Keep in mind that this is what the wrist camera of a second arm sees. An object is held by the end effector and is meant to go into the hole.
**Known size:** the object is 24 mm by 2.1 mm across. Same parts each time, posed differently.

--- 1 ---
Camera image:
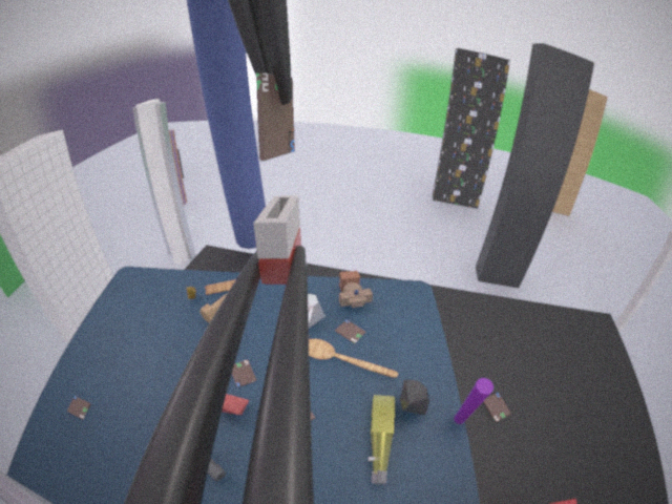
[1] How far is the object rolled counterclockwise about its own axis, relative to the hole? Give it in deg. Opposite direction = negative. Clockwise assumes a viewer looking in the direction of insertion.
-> -19
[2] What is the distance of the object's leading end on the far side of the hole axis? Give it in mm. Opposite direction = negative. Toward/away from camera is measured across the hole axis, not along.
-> +7.7
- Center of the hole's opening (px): (278, 206)
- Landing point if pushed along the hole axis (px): (281, 200)

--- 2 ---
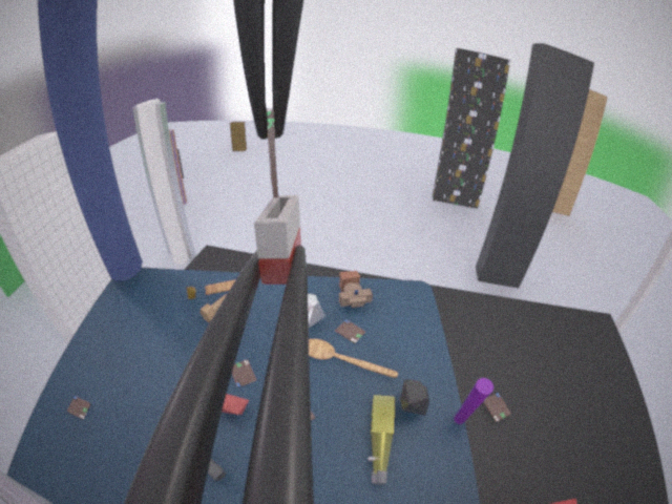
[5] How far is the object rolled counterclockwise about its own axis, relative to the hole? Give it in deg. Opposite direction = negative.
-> +15
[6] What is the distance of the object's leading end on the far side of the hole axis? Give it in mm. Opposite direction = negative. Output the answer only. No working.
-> +8.1
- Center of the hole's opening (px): (278, 206)
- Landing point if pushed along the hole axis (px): (275, 201)

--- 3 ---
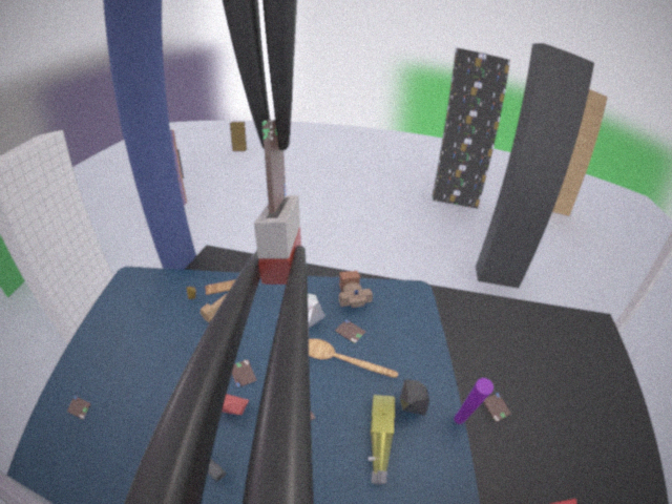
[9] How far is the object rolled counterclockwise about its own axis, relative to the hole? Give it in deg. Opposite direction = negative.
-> 0
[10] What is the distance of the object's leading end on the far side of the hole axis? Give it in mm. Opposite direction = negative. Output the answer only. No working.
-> 0.0
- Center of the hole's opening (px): (278, 206)
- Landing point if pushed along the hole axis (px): (278, 206)

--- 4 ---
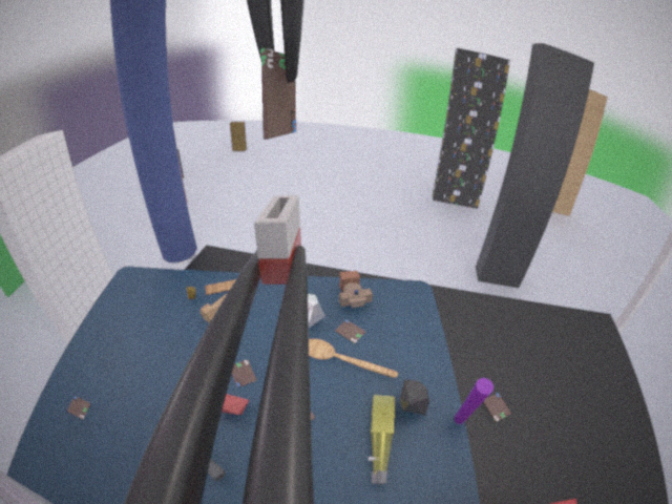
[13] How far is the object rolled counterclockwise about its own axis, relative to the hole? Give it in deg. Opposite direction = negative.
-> -16
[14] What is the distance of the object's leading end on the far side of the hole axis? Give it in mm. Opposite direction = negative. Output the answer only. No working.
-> +4.6
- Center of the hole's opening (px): (278, 206)
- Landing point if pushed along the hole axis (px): (284, 202)

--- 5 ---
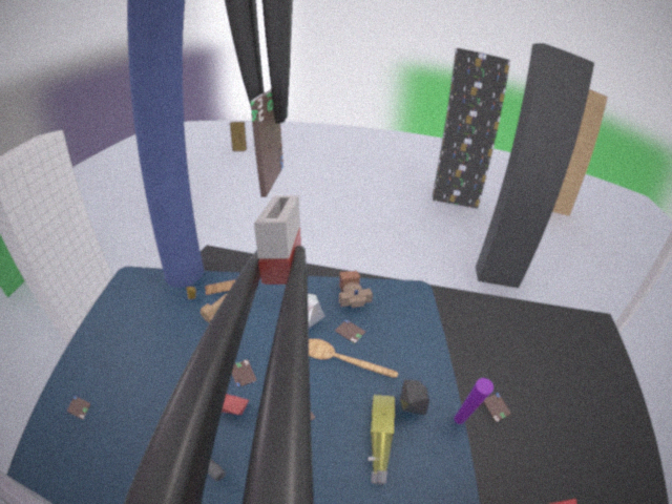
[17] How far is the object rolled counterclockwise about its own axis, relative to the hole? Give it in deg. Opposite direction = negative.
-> -4
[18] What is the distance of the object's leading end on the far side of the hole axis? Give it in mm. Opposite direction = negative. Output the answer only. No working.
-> -5.4
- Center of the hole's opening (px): (278, 206)
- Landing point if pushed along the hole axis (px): (275, 211)

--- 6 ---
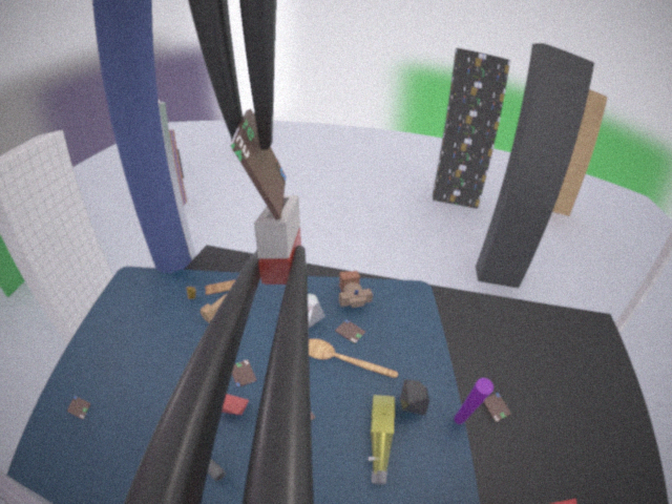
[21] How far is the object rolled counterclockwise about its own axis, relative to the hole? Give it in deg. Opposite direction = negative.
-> 0
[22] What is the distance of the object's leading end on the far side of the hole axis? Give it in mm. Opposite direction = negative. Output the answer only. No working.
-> -5.4
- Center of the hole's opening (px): (278, 206)
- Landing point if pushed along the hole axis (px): (282, 210)

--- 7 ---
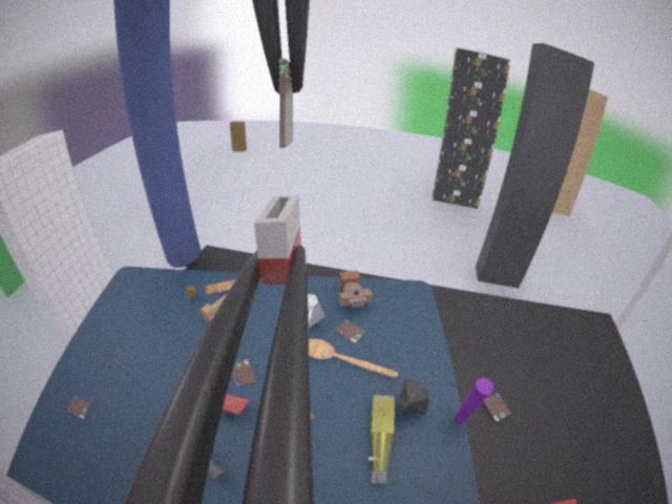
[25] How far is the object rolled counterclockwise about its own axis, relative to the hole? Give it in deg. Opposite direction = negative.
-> +2
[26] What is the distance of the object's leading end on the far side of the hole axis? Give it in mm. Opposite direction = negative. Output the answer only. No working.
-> +5.9
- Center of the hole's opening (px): (278, 206)
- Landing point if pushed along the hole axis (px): (289, 201)

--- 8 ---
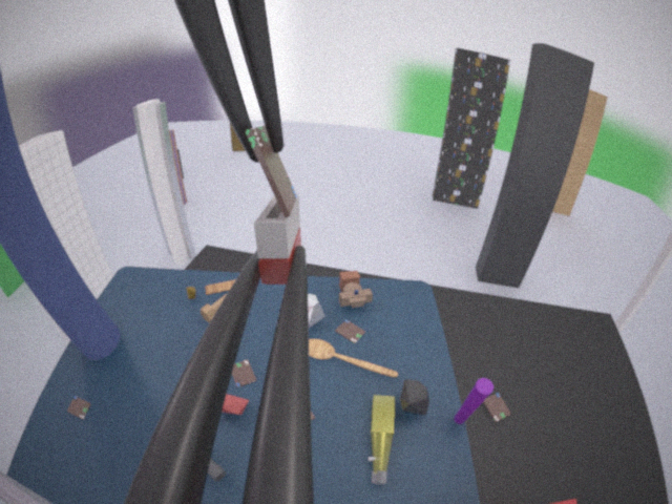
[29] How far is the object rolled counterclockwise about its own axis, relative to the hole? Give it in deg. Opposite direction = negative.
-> +2
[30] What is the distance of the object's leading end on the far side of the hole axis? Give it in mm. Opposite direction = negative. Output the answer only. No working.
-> -4.4
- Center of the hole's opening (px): (278, 206)
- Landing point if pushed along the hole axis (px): (291, 209)
